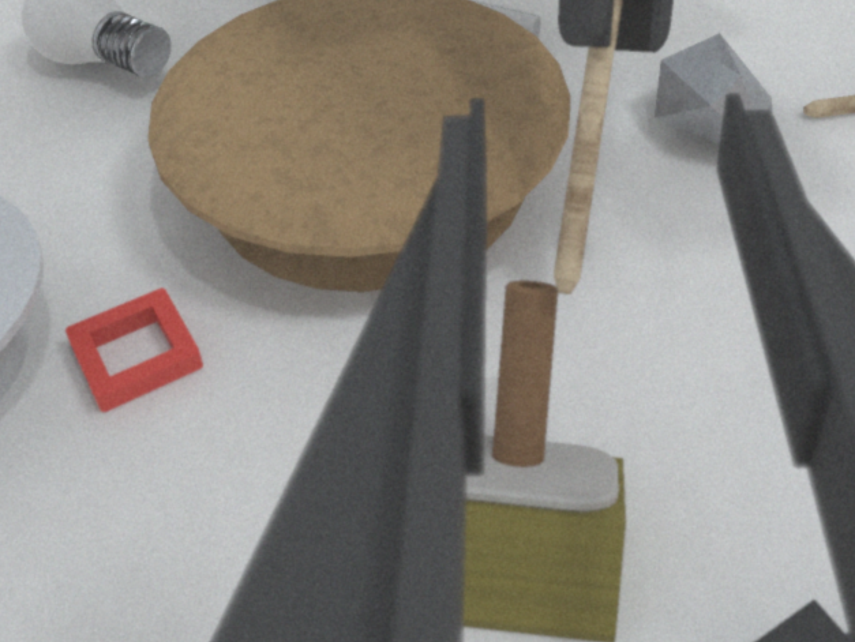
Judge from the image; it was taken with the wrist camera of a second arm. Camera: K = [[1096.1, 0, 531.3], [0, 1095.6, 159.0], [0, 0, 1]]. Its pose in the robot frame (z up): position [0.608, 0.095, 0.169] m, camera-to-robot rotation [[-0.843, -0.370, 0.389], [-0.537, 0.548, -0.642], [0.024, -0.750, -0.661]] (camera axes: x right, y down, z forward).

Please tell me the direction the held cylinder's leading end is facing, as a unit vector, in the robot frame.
[-0.31, 0.75, -0.58]
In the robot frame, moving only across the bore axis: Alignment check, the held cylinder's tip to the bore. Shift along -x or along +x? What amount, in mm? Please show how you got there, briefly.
Move right ≈ -4.9 mm, along [-0.88, -0.47, -0.02]
Move to the far side ≈ 6.1 mm, along [0.39, -0.70, -0.60]
x: -4.9 × -0.88 + 6.1 × 0.39 = 6.7 mm
So: 6.7 mm +x
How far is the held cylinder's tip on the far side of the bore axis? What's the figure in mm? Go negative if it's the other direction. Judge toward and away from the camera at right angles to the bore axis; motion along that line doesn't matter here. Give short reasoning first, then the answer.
Leading end at (564, 293), bore at (532, 285)
Gap along the axis ≈ 0.5 mm
Pushed straight in, it lands at (564, 296)
Its miss has a component of 8.2 px to the near side
Scale that way ≈ 1.34 px/mm
Offset = 8.2 / 1.34 = 6.1 mm
So: -6.1
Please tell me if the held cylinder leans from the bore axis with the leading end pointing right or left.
Left
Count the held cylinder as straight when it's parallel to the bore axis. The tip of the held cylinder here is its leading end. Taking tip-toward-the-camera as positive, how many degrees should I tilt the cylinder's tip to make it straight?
-17 degrees
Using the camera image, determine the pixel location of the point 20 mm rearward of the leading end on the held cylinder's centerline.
(584, 161)
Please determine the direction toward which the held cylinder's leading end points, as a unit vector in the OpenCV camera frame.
[-0.16, 0.96, -0.22]
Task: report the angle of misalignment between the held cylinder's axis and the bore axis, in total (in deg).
18
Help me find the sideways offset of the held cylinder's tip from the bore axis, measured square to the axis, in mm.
7.8
